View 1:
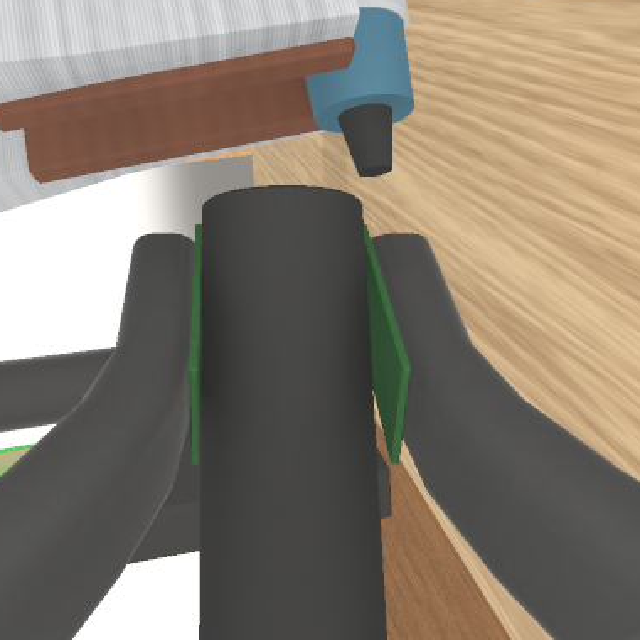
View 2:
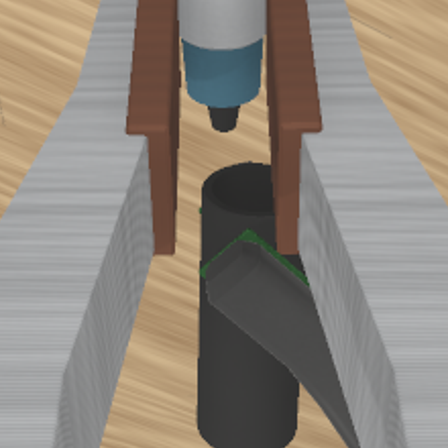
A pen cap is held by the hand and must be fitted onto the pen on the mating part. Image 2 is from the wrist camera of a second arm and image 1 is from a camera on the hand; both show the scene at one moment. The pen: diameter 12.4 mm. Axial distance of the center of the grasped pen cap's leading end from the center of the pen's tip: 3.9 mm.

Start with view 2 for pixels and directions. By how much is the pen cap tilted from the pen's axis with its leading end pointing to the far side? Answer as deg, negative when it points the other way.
6.1
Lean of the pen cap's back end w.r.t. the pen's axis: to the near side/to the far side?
Near side
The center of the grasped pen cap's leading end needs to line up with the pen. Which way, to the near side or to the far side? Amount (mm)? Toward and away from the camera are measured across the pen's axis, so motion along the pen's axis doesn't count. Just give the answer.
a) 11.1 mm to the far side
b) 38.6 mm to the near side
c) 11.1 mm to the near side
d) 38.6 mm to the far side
a
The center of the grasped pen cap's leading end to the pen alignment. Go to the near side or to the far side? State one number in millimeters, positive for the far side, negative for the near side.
11.1
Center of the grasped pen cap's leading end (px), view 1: (281, 205)
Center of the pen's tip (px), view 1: (375, 171)
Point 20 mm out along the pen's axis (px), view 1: (409, 358)
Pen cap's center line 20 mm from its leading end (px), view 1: (286, 411)
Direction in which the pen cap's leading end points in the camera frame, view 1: [0.00, -0.95, 0.32]
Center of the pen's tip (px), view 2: (224, 125)
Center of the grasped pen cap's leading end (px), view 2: (256, 188)
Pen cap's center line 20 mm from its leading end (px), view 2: (251, 301)
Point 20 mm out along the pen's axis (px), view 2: (225, 228)
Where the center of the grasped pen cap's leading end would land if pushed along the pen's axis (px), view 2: (256, 166)
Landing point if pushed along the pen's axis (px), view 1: (276, 168)
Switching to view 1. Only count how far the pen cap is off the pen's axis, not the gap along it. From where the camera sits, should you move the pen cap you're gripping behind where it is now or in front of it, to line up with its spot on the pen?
Behind
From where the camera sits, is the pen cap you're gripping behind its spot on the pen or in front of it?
In front
